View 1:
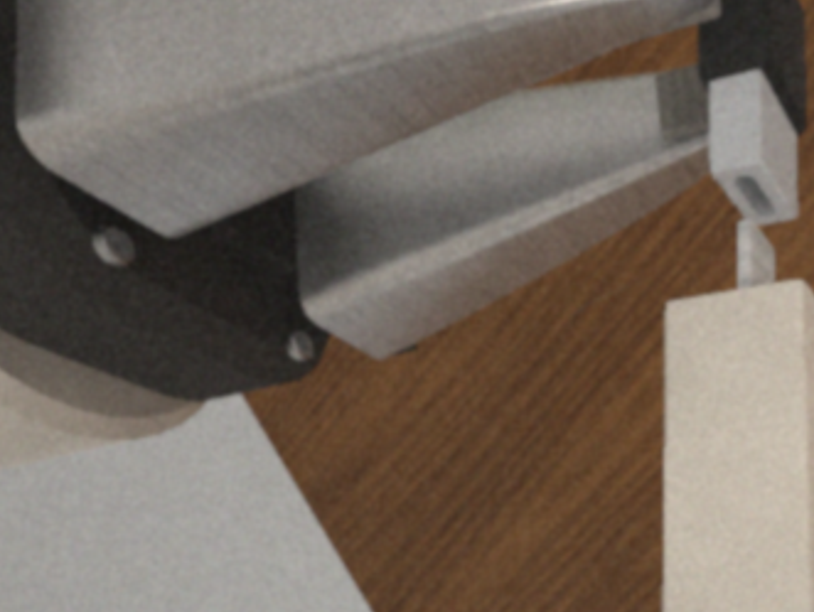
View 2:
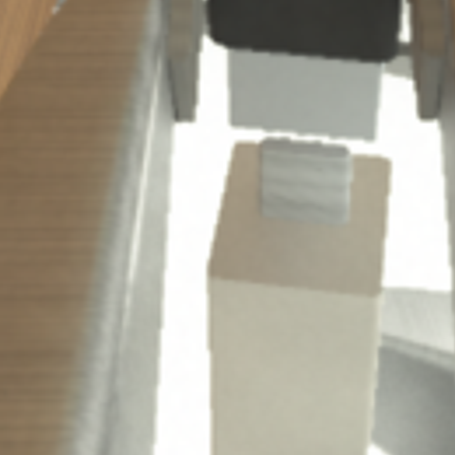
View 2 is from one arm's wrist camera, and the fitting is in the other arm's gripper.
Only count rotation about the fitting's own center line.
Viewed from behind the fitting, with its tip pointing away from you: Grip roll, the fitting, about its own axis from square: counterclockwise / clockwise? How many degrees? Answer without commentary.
21 degrees counterclockwise

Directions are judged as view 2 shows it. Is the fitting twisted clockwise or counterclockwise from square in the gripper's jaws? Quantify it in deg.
21 degrees clockwise

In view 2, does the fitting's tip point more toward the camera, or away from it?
Toward
